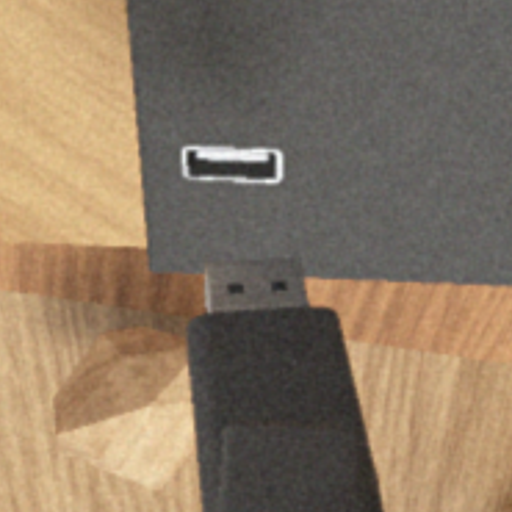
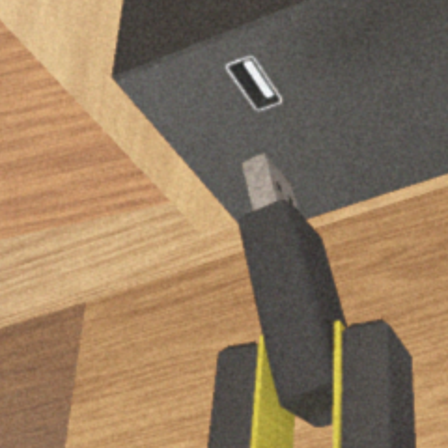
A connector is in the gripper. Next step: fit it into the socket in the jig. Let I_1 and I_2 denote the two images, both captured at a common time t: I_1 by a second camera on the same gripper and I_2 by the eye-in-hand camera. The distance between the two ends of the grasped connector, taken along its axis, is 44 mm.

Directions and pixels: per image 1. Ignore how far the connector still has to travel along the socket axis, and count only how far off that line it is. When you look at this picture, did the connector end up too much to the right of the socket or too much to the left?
right

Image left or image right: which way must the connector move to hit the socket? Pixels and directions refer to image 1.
Image left

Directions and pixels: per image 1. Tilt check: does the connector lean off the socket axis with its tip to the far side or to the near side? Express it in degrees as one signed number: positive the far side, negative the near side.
7.6

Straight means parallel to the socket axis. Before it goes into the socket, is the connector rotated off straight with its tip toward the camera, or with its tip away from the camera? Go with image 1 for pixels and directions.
It's rotated with its tip away from the camera.

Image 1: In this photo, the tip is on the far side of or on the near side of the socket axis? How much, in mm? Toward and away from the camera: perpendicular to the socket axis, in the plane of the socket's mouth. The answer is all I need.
Near side, 1 mm

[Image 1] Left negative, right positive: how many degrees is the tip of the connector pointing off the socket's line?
-8.8°

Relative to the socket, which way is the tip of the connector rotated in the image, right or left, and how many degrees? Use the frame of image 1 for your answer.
Left, 8.8 degrees

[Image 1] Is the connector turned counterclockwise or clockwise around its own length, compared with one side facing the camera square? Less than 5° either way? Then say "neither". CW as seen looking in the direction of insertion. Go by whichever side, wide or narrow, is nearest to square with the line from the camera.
Clockwise
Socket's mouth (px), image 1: [232, 164]
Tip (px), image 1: [251, 271]
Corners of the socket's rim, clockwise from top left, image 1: [185, 148], [278, 152], [278, 180], [186, 176]
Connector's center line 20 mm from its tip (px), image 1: [270, 385]
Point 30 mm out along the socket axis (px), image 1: [215, 333]
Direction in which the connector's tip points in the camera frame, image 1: [-0.15, -0.63, 0.76]
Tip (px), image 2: [267, 173]
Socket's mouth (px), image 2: [254, 84]
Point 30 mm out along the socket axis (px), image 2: [256, 205]
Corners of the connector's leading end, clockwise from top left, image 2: [241, 162], [264, 151], [291, 183], [269, 193]
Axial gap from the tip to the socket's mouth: 20 mm
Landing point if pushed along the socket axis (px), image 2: [264, 96]
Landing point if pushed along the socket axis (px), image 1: [259, 164]

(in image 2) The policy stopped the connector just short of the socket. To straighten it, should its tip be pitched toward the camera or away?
Its tip should be pitched away from the camera.

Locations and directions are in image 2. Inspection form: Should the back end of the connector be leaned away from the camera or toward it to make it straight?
The back end should be leaned 5.4° toward the camera.
